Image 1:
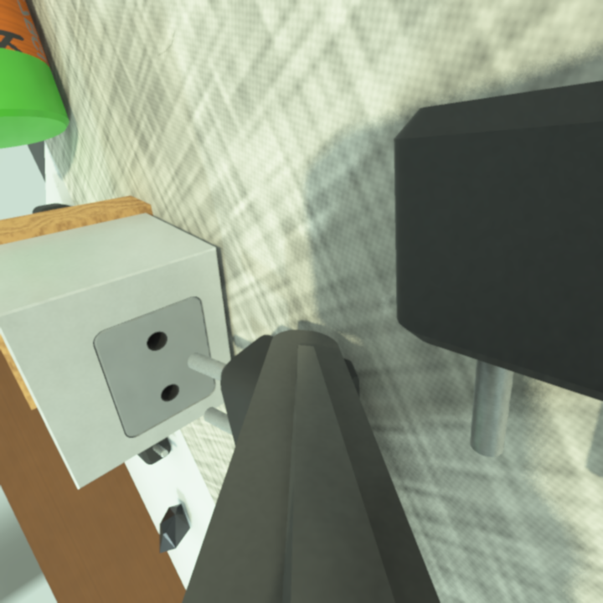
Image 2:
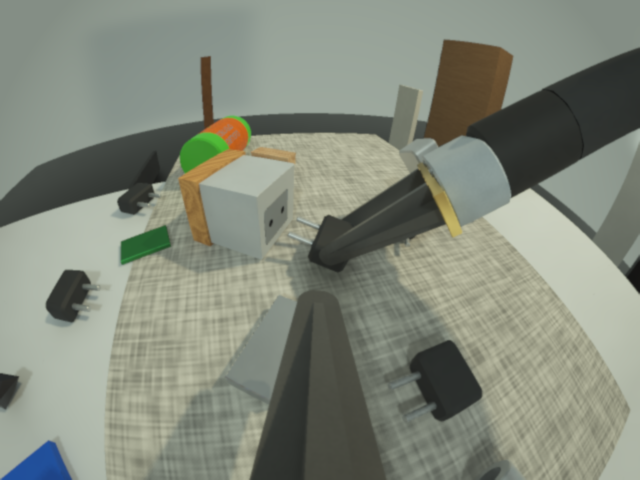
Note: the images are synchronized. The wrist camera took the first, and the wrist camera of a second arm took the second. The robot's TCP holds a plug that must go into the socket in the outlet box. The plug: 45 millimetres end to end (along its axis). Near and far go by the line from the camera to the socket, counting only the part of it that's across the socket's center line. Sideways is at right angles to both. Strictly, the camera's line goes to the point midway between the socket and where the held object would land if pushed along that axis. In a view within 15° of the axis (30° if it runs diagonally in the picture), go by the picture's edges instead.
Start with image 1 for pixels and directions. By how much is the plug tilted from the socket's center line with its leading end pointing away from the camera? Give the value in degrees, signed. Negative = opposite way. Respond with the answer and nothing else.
-0.7
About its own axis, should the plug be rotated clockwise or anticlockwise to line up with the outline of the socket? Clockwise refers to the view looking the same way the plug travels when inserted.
clockwise
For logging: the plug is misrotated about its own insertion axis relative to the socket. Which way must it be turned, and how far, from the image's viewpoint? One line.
clockwise 1.7 degrees
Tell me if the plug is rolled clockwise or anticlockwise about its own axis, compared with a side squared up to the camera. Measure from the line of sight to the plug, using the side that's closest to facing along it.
clockwise
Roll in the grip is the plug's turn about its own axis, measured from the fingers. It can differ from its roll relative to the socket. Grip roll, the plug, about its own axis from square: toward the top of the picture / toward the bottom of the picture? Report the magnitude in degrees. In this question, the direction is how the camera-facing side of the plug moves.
down, 12.3 degrees
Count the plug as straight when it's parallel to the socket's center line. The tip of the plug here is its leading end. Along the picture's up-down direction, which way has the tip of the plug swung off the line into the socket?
Downward
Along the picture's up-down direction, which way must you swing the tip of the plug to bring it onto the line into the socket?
Upward
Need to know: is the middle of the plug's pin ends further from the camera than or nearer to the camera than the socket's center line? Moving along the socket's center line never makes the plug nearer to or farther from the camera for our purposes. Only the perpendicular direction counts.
further
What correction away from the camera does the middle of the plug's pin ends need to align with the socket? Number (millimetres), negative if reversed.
-2.7
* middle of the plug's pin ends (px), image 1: [201, 387]
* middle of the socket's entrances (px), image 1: [164, 368]
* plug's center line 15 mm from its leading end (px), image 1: [241, 406]
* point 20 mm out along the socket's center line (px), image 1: [199, 404]
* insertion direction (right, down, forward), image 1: [-0.68, -0.36, 0.64]
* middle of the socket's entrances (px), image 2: [277, 216]
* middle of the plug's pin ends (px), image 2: [292, 226]
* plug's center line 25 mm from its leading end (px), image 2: [324, 238]
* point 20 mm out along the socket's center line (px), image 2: [301, 222]
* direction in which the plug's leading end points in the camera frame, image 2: [-0.93, -0.38, 0.00]
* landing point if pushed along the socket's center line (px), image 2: [276, 221]
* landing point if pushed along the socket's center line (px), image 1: [177, 365]
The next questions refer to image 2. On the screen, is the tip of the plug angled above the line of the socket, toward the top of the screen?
Yes
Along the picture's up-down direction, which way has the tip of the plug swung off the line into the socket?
Upward
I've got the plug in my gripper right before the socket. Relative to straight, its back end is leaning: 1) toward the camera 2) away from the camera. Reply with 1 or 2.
2
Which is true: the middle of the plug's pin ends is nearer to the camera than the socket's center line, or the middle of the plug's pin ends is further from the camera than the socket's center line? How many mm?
further, 1.6 mm
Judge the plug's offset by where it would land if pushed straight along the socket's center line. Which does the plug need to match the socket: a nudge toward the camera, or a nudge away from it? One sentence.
It needs a nudge toward the camera.
